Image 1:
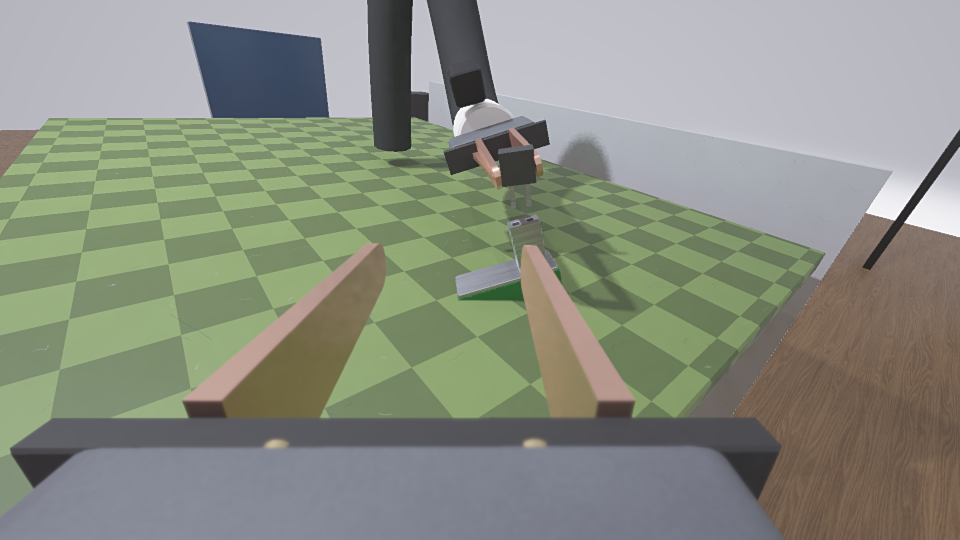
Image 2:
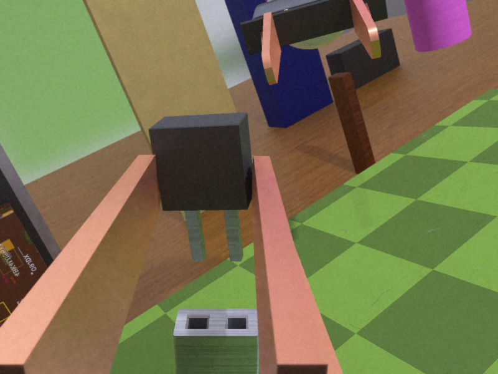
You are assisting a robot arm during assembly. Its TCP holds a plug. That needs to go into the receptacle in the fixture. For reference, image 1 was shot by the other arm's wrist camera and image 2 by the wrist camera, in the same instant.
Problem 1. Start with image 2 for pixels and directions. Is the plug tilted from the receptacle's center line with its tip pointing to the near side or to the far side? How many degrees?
0°
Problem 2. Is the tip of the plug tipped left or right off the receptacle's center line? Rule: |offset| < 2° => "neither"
right
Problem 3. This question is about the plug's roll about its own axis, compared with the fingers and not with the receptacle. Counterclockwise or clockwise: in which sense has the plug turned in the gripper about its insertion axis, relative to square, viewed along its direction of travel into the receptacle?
Clockwise
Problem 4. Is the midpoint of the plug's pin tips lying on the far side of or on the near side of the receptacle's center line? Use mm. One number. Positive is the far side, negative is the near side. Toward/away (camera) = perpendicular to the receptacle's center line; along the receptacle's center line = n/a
9
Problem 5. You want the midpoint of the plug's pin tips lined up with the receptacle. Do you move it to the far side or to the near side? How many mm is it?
near side, 9 mm
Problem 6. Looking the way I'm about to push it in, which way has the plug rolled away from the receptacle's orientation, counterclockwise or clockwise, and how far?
Clockwise, 10°.
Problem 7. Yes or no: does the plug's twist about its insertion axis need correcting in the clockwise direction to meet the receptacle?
No
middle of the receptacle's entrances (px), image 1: [522, 221]
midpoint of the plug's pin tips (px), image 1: [521, 206]
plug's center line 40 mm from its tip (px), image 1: [516, 154]
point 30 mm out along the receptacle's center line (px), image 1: [515, 187]
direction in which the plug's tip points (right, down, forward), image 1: [0.15, 0.85, 0.51]
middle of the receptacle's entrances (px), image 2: [217, 321]
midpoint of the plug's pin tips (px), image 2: [217, 258]
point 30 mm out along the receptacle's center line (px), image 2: [215, 234]
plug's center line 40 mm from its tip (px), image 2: [201, 134]
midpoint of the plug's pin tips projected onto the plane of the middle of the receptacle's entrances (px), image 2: [218, 303]
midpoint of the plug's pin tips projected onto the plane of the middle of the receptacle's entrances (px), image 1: [525, 225]
